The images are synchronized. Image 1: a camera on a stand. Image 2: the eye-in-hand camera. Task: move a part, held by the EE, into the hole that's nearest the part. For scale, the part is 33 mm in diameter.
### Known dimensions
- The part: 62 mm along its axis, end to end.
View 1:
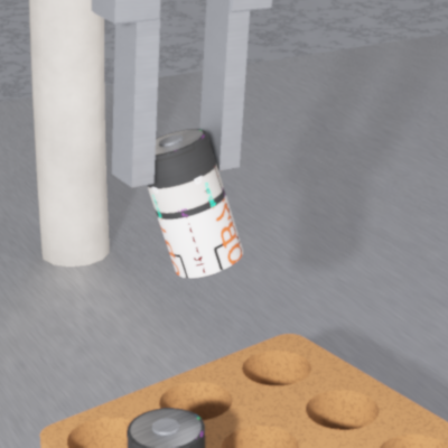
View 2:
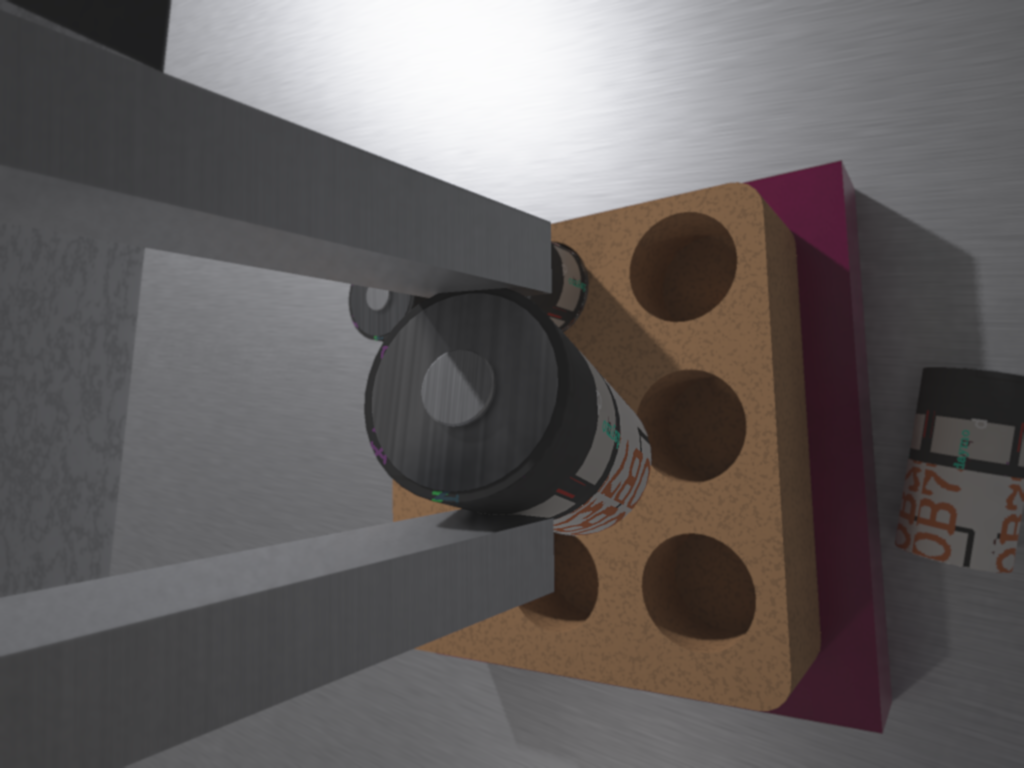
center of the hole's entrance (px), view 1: (195, 401)
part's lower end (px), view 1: (209, 261)
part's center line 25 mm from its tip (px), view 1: (194, 213)
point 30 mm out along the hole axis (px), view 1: (194, 347)
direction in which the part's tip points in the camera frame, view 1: [0.26, 0.91, 0.32]
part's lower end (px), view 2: (577, 460)
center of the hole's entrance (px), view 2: (688, 425)
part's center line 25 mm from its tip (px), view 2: (541, 438)
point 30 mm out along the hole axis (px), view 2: (651, 423)
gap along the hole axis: 0.073 m
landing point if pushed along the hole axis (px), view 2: (687, 455)
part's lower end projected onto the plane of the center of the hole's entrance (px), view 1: (211, 395)
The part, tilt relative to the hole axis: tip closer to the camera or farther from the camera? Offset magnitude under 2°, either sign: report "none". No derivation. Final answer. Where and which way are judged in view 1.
closer
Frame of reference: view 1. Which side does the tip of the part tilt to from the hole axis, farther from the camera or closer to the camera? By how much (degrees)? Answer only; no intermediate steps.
4° closer
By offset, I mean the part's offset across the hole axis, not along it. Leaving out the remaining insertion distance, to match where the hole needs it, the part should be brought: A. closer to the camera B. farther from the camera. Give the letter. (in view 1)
A
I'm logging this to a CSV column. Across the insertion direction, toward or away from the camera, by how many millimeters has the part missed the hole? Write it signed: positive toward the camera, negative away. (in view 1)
-5
